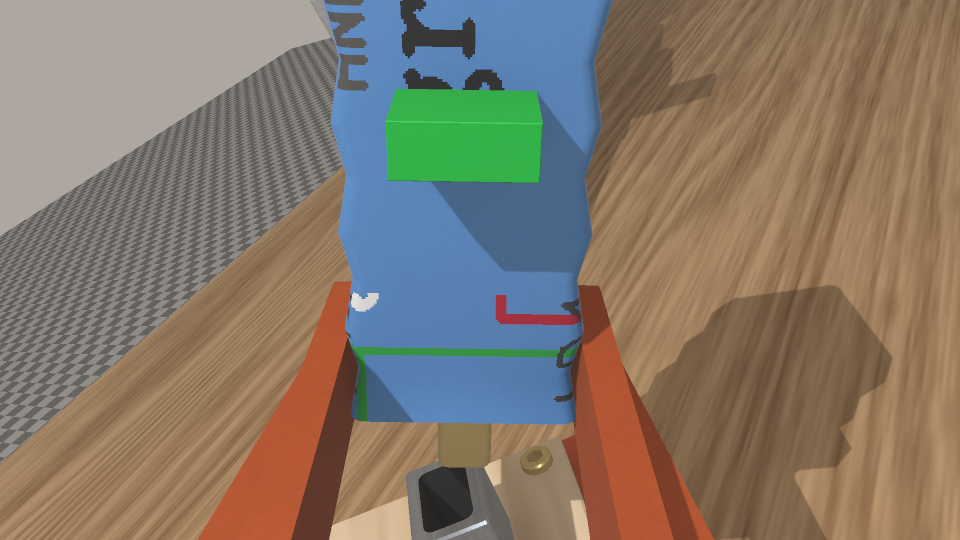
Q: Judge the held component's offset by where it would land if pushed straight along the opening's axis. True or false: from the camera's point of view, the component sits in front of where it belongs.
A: False
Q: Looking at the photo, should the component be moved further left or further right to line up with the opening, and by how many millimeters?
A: Further left, 6.6 mm
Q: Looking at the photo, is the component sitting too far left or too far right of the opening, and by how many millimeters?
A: Too far right, 6.6 mm
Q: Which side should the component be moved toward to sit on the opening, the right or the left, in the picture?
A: left
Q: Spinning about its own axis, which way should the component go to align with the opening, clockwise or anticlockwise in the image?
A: It should go anticlockwise.
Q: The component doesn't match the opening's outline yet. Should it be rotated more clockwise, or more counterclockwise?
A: It should be rotated more counterclockwise.
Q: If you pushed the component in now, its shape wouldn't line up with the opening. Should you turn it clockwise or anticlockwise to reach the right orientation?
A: Turn it anticlockwise.
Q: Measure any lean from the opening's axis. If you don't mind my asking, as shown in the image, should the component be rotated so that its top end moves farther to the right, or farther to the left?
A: Its top end should move 20° farther to the left.
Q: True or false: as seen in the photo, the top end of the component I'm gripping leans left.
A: False
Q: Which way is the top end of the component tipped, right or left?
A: It's tipped right.
